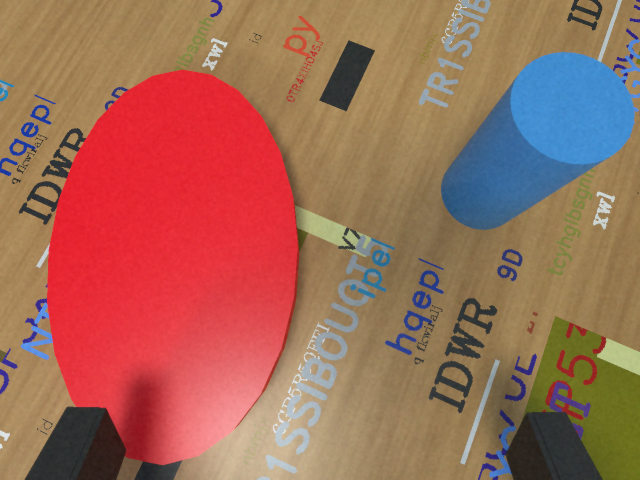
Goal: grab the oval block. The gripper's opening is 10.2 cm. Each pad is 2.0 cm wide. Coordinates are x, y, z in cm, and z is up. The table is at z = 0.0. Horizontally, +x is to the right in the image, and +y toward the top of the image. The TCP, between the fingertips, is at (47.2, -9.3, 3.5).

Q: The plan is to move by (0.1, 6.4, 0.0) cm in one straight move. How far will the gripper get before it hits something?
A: About 5.7 cm

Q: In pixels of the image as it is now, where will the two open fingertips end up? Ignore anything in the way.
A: (143, 191) and (496, 195)
